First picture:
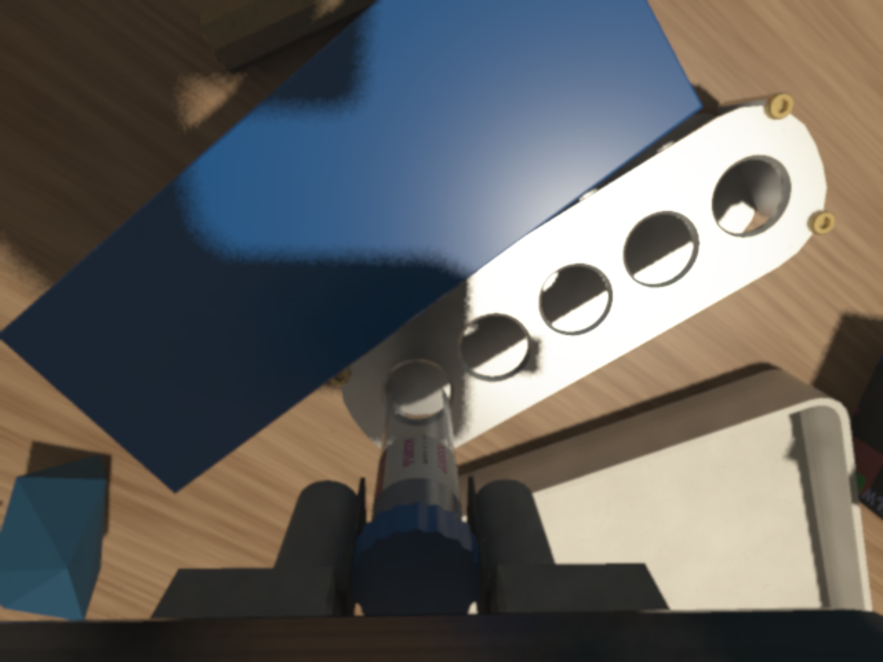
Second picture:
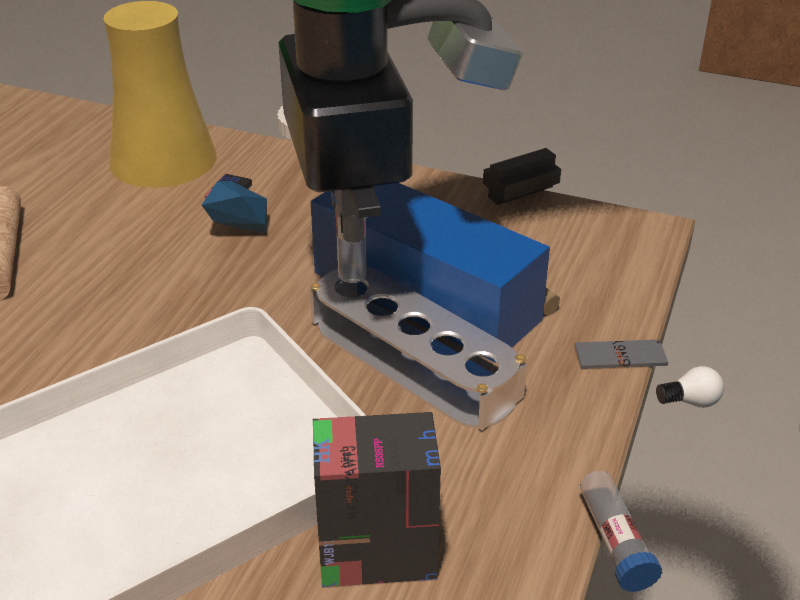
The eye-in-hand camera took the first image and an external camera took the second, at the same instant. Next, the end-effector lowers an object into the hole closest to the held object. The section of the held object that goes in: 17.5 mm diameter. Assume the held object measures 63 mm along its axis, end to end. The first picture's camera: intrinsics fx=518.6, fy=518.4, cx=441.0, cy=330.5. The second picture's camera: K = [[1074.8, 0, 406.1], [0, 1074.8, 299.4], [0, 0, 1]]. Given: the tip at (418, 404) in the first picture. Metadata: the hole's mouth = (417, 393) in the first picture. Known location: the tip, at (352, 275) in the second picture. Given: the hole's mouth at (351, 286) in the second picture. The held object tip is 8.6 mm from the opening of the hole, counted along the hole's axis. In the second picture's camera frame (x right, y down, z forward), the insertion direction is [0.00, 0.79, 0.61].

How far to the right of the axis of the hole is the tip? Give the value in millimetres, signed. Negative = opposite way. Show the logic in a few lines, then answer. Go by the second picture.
Tip at (352, 275), hole at (351, 286)
Gap along the axis ≈ 8.6 mm
Pushed straight in, it lands at (352, 286)
Its miss has a component of 1.2 px right
Scale that way ≈ 1.61 px/mm
Offset = 1.2 / 1.61 = 0.7 mm
So: 0.7
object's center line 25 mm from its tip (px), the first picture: (417, 454)
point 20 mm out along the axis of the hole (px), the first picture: (417, 427)
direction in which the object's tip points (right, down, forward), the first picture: [-0.04, -0.33, 0.94]
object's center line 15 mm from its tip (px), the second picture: (351, 255)
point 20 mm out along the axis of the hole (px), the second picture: (350, 260)
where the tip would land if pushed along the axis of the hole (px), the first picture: (418, 391)

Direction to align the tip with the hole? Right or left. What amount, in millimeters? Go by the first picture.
0.2 mm left
